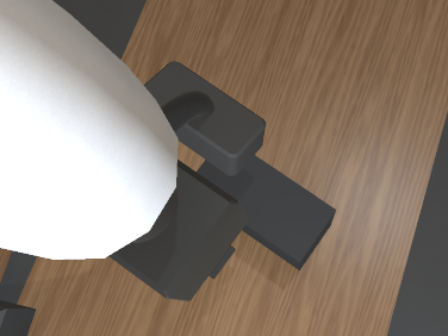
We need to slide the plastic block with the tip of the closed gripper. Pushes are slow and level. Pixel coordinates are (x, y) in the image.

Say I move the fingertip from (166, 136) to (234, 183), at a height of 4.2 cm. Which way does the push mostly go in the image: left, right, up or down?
right

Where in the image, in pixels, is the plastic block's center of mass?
(264, 206)

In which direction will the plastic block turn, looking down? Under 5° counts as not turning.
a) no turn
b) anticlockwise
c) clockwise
a
